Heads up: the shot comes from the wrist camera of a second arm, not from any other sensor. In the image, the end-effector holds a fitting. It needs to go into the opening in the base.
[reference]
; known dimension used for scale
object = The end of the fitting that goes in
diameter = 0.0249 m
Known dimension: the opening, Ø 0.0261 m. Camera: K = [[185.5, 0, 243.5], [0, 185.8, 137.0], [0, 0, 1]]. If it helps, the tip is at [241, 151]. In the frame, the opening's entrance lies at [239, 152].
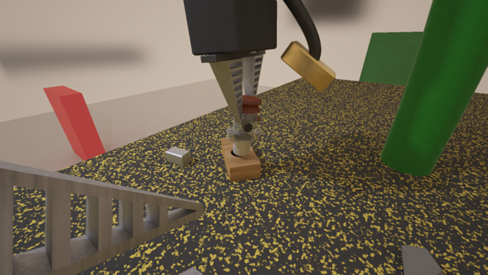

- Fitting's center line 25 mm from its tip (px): [243, 137]
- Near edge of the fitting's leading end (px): [241, 156]
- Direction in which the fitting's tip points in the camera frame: [-0.12, 0.86, 0.50]
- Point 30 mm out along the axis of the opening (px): [239, 134]
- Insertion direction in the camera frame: [0.00, 0.89, 0.46]
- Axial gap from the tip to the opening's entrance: 7.8 mm
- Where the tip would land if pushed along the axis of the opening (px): [241, 155]

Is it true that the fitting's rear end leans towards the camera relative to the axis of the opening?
Yes

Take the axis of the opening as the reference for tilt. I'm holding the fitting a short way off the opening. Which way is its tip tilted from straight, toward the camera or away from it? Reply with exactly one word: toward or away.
away

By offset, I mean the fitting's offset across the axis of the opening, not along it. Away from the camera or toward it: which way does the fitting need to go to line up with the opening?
away

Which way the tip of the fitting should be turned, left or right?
It should be turned to the right.

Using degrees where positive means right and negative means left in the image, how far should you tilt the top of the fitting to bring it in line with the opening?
-7°
